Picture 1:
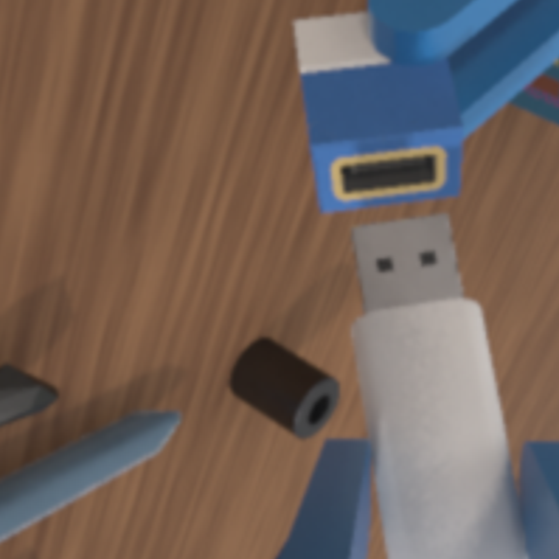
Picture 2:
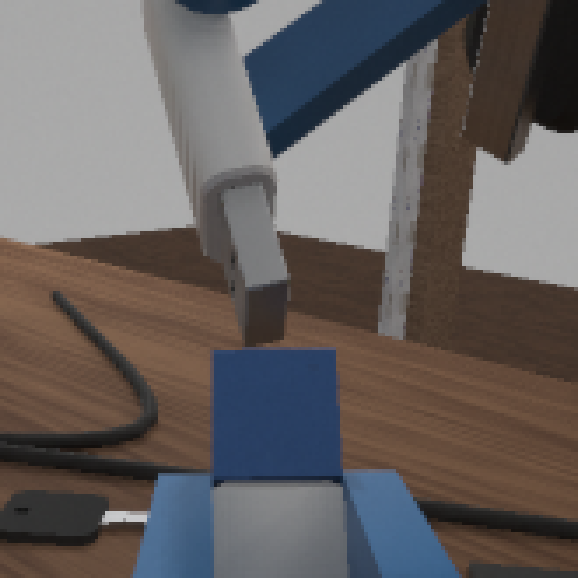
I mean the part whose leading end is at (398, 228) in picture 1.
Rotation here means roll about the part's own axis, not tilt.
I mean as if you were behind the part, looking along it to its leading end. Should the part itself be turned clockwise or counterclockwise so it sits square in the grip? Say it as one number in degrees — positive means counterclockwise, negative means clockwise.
1
